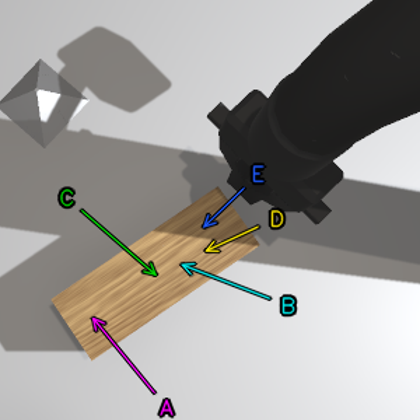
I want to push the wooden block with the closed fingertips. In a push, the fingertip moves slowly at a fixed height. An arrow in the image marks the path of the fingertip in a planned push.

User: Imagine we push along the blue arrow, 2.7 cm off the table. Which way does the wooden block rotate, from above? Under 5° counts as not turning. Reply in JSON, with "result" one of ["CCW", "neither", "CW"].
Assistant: {"result": "neither"}
